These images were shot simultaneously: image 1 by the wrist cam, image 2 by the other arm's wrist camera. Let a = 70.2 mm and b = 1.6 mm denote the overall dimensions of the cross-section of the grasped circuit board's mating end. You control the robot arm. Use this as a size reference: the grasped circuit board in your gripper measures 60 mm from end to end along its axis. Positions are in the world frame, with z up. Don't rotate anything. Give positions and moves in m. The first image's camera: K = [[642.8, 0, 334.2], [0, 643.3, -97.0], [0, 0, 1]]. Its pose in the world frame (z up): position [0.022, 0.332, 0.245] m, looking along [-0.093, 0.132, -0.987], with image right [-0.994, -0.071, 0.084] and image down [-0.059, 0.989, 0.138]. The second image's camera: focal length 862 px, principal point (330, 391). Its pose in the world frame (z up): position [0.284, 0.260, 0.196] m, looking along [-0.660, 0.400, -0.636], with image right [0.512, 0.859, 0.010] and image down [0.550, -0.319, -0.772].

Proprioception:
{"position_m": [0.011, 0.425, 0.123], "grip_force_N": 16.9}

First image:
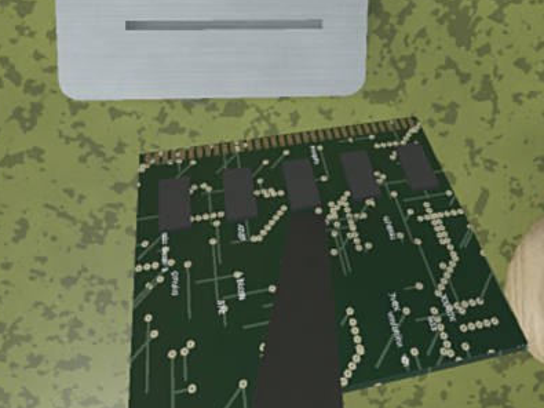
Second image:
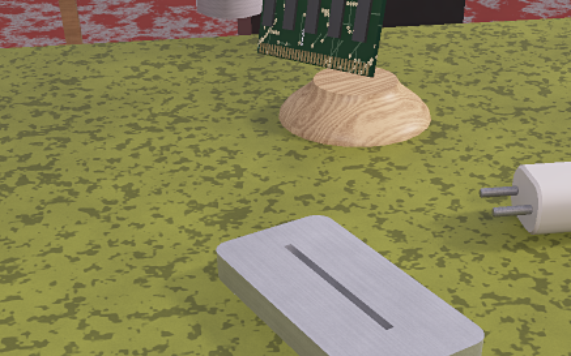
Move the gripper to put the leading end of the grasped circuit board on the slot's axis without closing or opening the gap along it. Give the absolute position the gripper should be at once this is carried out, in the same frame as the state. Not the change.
[0.032, 0.423, 0.123]

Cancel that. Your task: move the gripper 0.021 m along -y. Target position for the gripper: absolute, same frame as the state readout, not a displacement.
[0.011, 0.404, 0.123]
